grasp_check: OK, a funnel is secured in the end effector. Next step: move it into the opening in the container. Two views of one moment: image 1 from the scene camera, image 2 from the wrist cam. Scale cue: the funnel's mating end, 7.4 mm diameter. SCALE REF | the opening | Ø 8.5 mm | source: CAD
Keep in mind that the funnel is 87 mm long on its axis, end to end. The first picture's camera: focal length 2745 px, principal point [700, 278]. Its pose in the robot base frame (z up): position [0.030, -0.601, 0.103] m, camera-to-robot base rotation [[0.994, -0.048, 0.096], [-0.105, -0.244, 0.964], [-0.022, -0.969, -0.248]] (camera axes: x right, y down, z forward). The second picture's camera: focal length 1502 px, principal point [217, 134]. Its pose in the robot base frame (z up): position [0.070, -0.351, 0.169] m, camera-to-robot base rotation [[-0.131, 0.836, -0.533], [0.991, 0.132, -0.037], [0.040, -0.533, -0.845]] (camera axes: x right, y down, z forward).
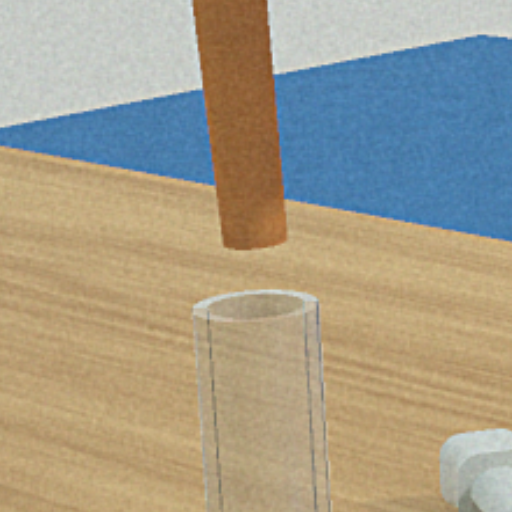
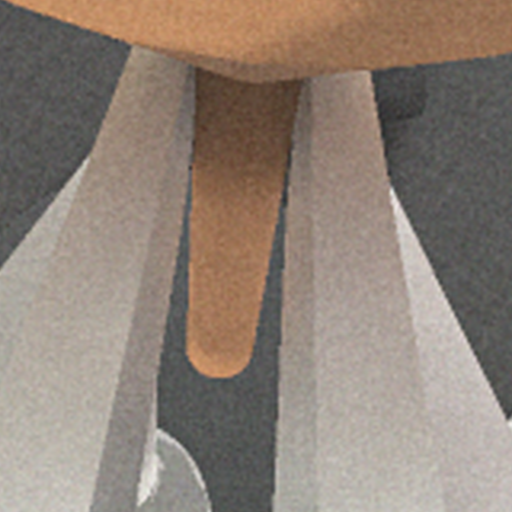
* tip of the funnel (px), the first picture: [255, 242]
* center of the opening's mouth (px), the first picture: [255, 305]
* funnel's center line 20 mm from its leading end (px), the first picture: [232, 26]
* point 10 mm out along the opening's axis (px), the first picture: [248, 195]
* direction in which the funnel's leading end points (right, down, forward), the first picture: [0.06, 0.97, 0.25]
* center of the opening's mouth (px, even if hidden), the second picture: [97, 349]
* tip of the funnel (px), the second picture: [219, 347]
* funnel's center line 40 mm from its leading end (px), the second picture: [248, 83]
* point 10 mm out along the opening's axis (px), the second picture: [93, 301]
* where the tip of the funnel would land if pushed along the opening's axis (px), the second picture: [218, 361]
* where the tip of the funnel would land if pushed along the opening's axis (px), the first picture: [257, 275]
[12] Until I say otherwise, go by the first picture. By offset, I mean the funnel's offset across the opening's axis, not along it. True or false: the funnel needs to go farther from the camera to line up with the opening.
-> False
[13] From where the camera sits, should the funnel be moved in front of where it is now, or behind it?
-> in front
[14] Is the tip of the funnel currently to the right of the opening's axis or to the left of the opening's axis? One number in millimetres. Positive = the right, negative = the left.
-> 0
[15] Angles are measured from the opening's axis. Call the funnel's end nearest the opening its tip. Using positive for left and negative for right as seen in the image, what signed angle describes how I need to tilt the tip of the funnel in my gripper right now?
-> 2°
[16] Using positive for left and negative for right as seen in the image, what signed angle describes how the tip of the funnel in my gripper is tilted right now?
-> -2°
